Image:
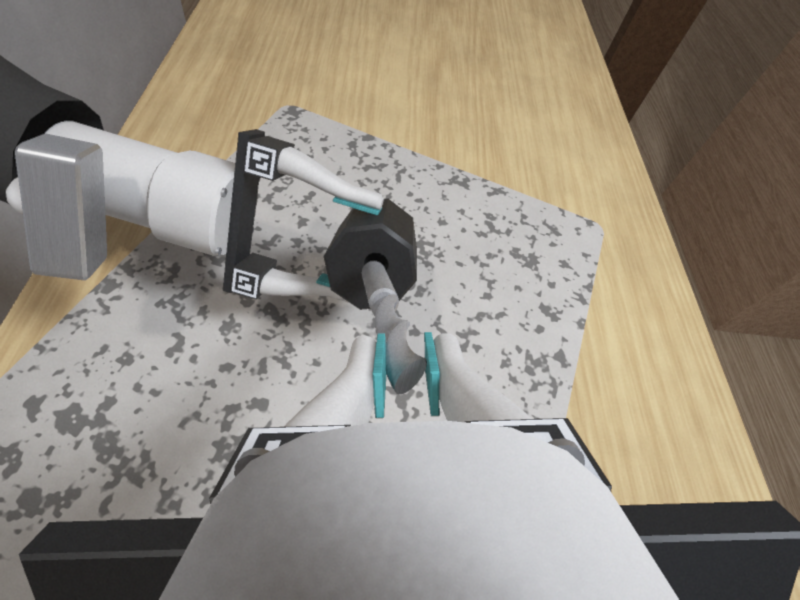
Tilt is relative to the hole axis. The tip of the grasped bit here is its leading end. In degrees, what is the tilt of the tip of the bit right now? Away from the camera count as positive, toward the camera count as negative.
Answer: +11°
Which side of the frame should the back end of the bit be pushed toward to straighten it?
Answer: Left
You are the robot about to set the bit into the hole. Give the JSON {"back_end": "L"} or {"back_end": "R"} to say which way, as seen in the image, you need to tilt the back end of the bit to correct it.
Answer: {"back_end": "L"}
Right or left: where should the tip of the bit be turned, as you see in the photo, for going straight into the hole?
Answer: right
